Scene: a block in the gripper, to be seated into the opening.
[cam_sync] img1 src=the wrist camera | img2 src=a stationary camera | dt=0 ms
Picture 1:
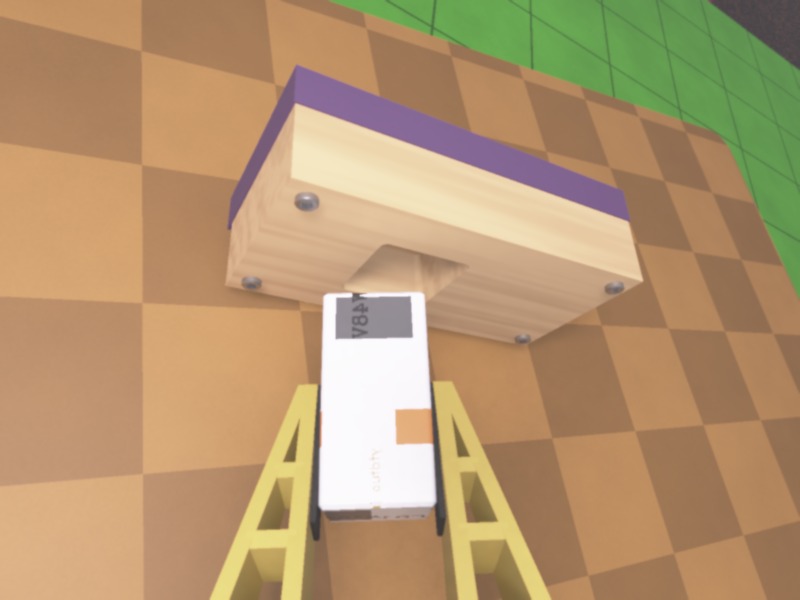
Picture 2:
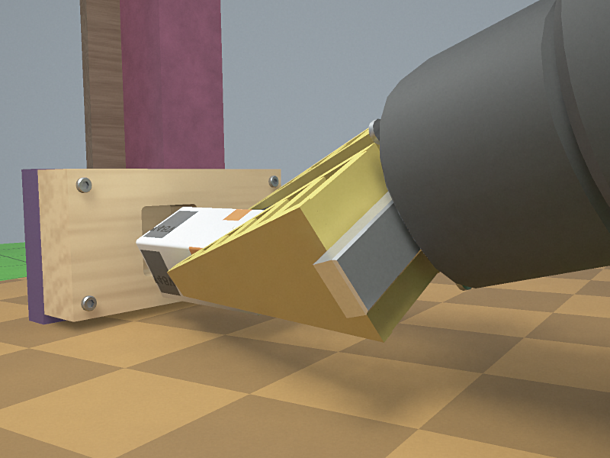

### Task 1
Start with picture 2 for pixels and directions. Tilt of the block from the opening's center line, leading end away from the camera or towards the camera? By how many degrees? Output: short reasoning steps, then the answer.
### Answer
If it were straight, the block would be seen about 38° from end-on
It's seen about 38° from end-on
Its tail end leans 38 - 38 = 0°
So: 0°
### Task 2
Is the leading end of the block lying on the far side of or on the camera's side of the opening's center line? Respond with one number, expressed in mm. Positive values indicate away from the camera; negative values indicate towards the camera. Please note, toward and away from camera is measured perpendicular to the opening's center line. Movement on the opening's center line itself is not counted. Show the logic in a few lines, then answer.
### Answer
Picture 2: leading end at [172, 251], opening at [171, 239]
Picture 1: leading end at [374, 312], opening at [404, 277]
Let g be the gap along the axis, d the offset away from picture 2's camera, and s the offset downward in picture 2
s ≈ 4.6 mm
In picture 2 it looks 1.0 mm out along the axis: 0.61 g + 0.79 d - 0.01 s = 1.0
In picture 1 it looks 8.7 mm out along the axis: 0.88 g + 0.31 d + 0.37 s = 8.7
Solving: g = 10.3 mm, d = -6.6 mm
So: -6.6
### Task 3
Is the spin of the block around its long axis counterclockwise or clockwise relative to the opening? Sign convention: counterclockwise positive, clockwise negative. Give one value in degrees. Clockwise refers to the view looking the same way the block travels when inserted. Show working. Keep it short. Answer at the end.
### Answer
Across its leading end, its midline runs from [160, 224] to [184, 277]
Matched to the opening, that would run from [171, 220] to [173, 282]
So it's rolled about 27° counterclockwise
So: 27
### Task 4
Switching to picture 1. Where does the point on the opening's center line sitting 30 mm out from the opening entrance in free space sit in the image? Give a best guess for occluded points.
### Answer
[409, 384]
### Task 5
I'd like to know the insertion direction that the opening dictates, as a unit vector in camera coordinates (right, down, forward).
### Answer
[-0.04, -0.89, 0.45]
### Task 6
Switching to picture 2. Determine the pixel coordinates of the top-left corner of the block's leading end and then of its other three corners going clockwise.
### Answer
[136, 241], [182, 209], [205, 260], [162, 295]
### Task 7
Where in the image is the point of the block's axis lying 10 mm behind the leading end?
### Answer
[190, 253]
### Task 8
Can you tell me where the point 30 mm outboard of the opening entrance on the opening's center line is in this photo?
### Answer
[224, 243]
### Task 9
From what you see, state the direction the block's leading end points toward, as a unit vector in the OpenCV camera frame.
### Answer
[-0.76, -0.05, 0.65]
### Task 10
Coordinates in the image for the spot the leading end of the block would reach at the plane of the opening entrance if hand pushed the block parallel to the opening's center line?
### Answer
[155, 250]
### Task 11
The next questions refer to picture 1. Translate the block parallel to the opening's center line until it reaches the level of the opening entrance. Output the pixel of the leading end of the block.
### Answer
[373, 277]
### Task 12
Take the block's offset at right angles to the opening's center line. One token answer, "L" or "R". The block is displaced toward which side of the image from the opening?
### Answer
L
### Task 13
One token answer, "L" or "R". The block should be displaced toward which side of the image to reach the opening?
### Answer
R
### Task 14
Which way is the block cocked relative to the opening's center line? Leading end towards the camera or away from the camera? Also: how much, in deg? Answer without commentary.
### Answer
0°
